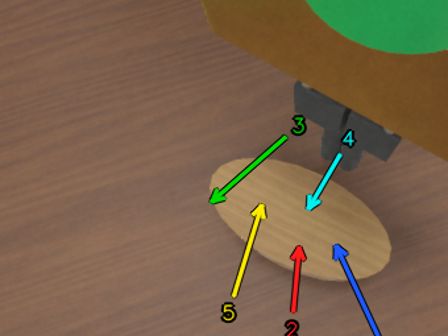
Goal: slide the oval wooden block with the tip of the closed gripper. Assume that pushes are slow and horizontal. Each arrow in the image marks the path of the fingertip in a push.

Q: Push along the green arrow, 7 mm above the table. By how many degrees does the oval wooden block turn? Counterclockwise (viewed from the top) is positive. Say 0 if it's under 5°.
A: 25
